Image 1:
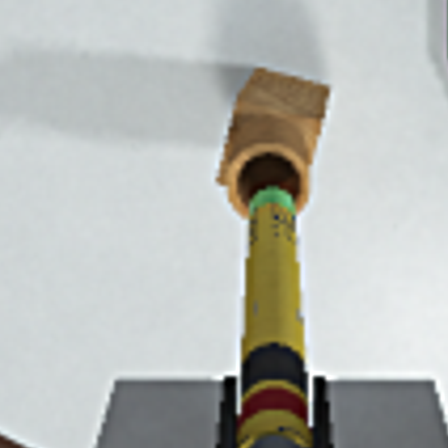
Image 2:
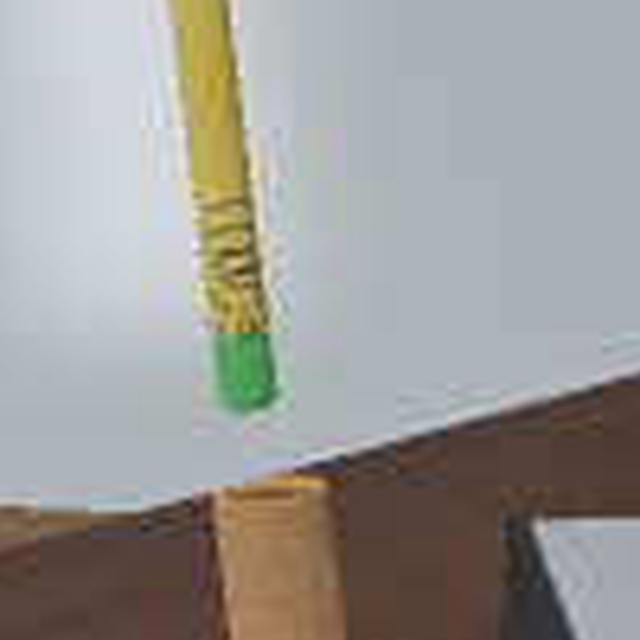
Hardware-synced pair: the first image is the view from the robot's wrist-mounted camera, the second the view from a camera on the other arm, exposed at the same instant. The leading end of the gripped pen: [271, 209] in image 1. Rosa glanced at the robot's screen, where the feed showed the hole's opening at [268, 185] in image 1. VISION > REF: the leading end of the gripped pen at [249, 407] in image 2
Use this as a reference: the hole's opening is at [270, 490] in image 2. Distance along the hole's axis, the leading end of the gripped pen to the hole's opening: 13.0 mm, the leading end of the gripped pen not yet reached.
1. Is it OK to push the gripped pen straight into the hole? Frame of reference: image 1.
Yes. It's lined up and straight, so guide it straight in.
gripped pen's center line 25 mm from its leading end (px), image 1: [272, 247]
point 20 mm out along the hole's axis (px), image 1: [267, 211]
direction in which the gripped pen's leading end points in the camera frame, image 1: [-0.01, -0.34, 0.94]
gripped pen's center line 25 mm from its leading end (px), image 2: [228, 240]
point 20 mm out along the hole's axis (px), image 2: [254, 359]
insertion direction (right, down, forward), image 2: [0.12, 0.98, 0.17]
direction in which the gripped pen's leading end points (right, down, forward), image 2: [0.13, 0.98, 0.17]
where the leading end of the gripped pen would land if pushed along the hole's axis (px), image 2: [259, 492]
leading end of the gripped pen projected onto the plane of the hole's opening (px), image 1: [272, 192]
